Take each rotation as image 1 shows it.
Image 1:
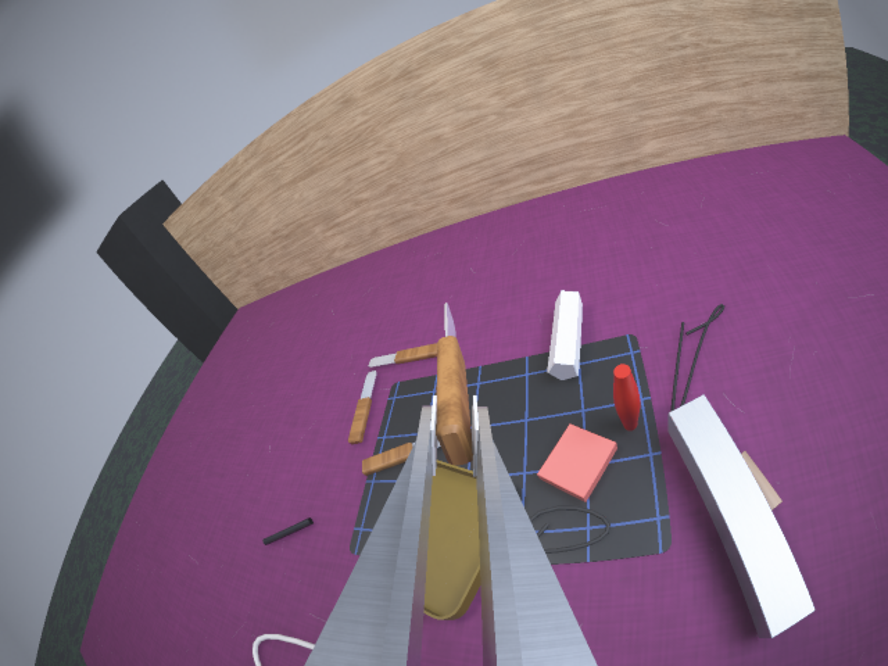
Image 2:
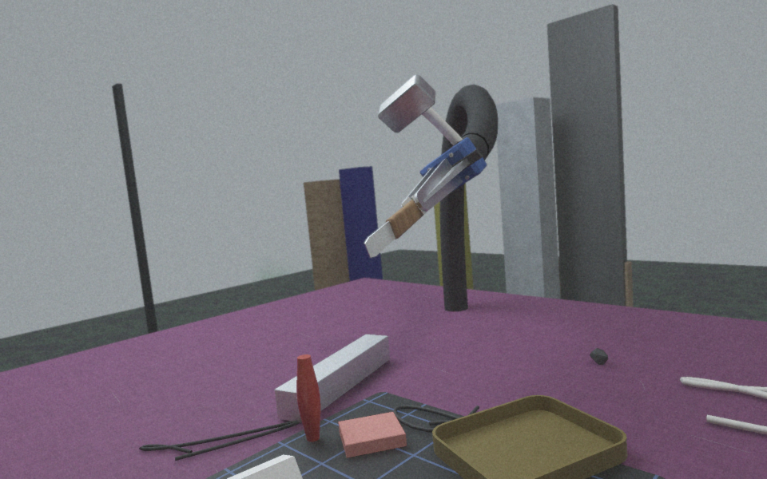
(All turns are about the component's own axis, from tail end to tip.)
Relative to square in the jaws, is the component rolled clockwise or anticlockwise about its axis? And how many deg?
anticlockwise, 16.5°
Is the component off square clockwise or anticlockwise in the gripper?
anticlockwise
